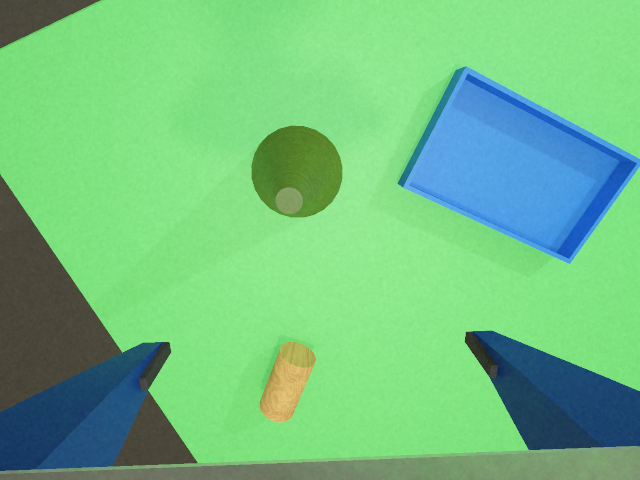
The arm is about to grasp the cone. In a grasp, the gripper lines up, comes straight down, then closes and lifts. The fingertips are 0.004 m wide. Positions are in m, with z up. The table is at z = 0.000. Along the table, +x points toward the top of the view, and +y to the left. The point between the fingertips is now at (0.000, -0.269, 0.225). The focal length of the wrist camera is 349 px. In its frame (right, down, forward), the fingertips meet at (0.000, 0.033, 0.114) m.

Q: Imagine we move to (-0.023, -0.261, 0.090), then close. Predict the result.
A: The fingers miss it, and close on air.
